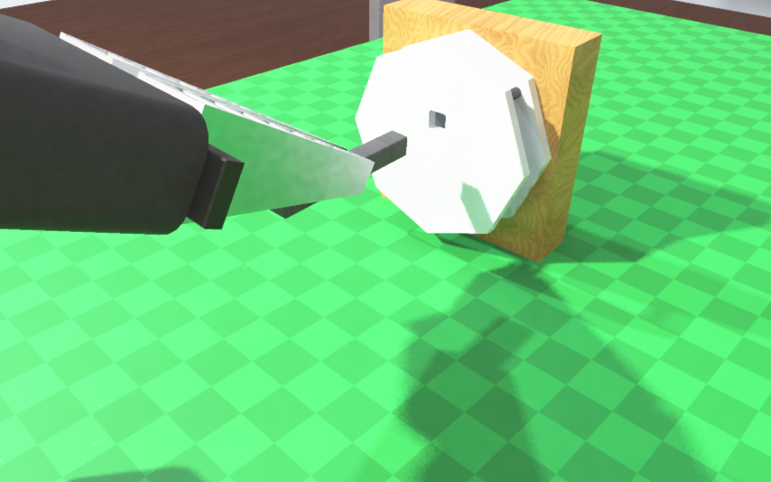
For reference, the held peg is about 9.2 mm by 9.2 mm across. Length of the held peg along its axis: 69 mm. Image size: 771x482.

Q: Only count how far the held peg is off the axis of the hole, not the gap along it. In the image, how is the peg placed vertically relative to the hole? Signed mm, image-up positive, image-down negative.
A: -1 mm

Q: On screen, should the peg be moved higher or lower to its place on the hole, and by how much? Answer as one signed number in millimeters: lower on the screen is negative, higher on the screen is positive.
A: +1 mm

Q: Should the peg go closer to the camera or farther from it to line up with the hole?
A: Farther

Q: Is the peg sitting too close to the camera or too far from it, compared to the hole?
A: Too close
